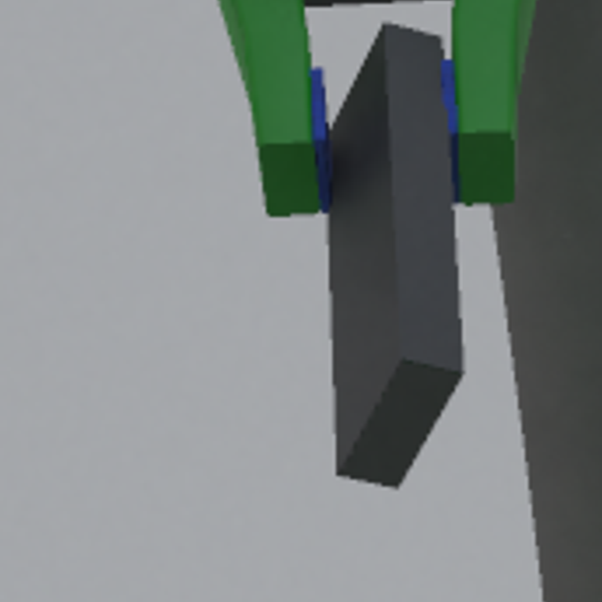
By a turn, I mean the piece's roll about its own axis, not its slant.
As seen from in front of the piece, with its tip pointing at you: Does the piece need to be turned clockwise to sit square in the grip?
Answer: No
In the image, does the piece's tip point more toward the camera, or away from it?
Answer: Toward
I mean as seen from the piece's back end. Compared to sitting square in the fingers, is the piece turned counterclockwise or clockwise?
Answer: Counterclockwise
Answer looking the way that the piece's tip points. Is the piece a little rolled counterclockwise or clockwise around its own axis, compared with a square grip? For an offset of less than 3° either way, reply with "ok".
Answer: Counterclockwise
